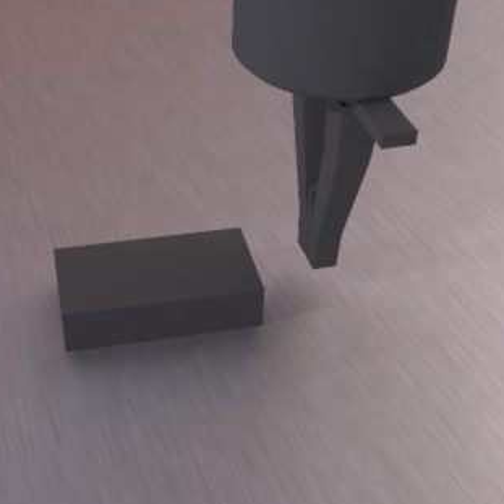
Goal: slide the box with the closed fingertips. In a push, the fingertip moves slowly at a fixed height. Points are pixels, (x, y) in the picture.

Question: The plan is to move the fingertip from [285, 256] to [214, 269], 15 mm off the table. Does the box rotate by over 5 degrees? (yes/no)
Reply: no
